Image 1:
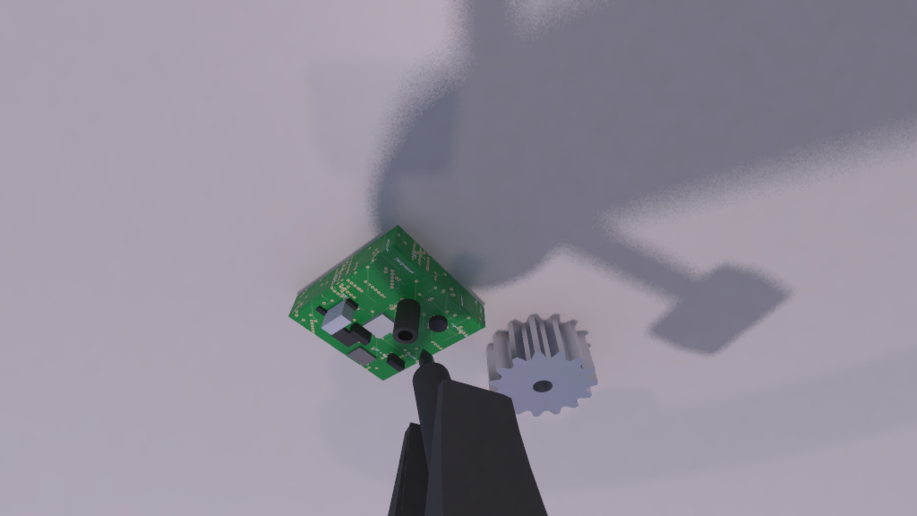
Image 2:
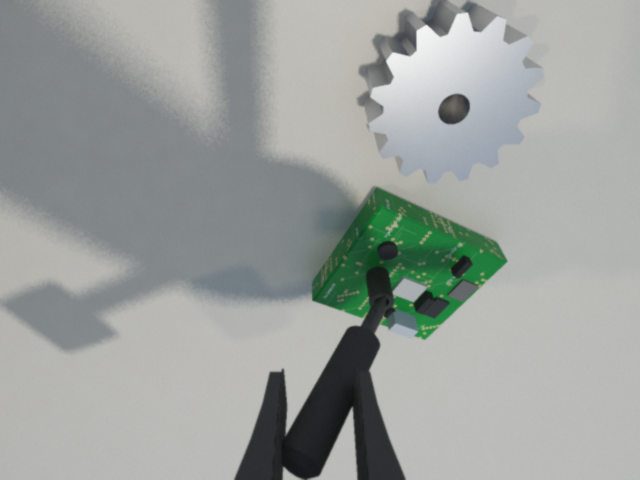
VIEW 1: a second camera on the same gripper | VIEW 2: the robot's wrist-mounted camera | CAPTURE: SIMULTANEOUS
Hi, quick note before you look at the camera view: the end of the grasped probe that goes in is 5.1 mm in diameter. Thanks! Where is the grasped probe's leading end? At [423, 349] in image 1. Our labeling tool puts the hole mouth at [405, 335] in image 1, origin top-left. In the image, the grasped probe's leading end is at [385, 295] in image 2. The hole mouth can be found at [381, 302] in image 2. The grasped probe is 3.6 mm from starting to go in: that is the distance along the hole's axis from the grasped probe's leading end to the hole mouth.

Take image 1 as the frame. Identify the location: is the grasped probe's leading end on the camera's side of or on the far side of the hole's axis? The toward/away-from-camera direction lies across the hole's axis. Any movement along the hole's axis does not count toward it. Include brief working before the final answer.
Image 1: tip at [423, 349], hole at [405, 335]
Image 2: tip at [385, 295], hole at [381, 302]
Let g be the gap along the axis, d the offset away from image 1's camera, and s the offset to the right in image 1
s ≈ 6.8 mm
In image 1 it looks 4.1 mm out along the axis: 0.75 g + 0.66 d - 0.02 s = 4.1
In image 2 it looks 1.6 mm across the axis (right is positive): 0.99 d - 0.1 s = 1.6
Solving: g = 3.6 mm, d = 2.3 mm
So: Far side
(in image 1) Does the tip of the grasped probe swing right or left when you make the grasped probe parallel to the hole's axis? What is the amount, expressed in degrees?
8° right
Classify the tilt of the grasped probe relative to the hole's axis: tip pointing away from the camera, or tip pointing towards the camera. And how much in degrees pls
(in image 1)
26° away
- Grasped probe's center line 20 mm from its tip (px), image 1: [430, 378]
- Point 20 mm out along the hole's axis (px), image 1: [399, 384]
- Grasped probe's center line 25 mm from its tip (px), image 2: [357, 350]
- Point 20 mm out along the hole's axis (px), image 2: [389, 348]
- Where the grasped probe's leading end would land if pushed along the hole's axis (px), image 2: [384, 288]
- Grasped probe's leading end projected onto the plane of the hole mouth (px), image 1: [423, 341]
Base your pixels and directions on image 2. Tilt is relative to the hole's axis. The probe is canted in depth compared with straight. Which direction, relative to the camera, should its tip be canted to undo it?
Toward the camera
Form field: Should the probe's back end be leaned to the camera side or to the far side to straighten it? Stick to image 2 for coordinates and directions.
The back end should be leaned 6° to the far side.
